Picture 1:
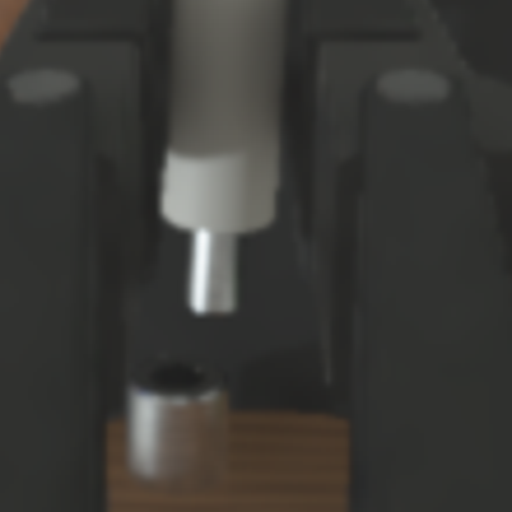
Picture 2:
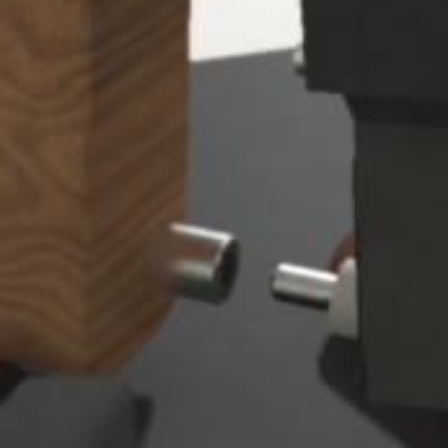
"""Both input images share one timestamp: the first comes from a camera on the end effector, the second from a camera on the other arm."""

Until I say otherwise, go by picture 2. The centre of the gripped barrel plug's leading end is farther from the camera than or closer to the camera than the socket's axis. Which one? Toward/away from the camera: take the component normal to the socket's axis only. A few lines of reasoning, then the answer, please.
Picture 2: leading end at [275, 281], socket at [227, 270]
Picture 1: leading end at [212, 308], socket at [178, 376]
Let g be the gap along the axis, d the offset away from picture 2's camera, and s the offset downward in picture 2
s ≈ 0.2 mm
In picture 2 it looks 7.4 mm out along the axis: 0.95 g + 0.33 d = 7.4
In picture 1 it looks 3.5 mm across the axis (right is positive): -0.88 d + 0.48 s = 3.5
Solving: g = 9.1 mm, d = -3.9 mm
Final answer: Closer
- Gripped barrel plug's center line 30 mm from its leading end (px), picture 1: [228, 32]
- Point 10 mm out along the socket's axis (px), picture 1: [178, 293]
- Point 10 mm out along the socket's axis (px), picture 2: [288, 283]
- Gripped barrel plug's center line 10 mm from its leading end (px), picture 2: [336, 295]
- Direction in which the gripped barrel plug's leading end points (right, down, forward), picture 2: [-0.94, -0.20, 0.27]
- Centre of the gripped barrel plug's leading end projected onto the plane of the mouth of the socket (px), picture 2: [219, 270]
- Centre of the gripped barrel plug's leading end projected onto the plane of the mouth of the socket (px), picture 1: [211, 384]
